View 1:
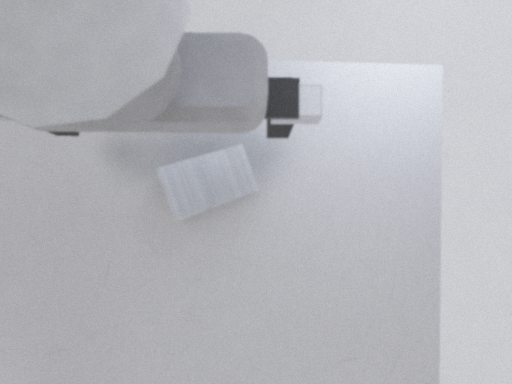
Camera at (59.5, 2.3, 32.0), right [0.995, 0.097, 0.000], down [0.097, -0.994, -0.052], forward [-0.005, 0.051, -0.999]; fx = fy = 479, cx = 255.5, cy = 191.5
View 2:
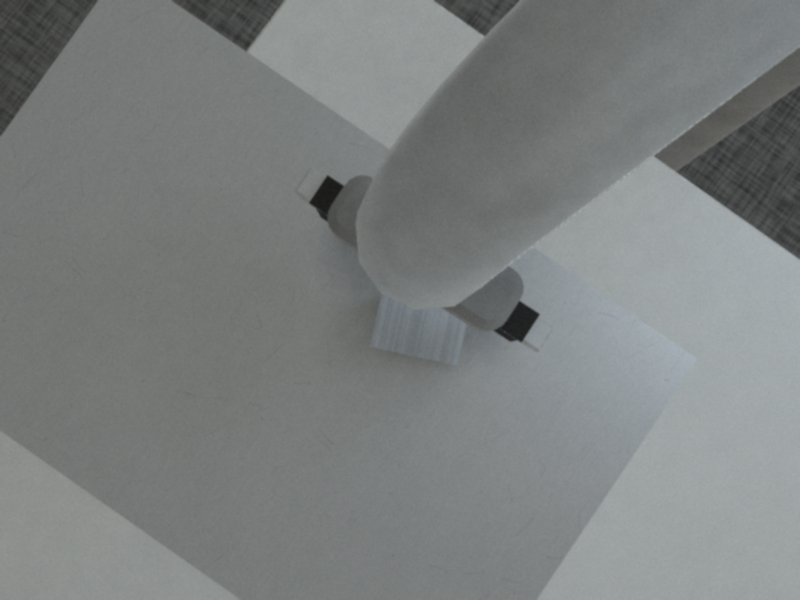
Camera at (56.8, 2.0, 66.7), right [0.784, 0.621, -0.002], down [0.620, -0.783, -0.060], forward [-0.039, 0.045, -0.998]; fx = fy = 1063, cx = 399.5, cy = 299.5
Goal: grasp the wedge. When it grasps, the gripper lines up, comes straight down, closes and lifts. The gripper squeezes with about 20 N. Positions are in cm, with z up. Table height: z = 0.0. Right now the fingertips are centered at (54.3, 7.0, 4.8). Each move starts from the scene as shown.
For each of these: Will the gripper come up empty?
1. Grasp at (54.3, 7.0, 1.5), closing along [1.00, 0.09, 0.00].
Yes
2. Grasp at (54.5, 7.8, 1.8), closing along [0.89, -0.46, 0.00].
Yes
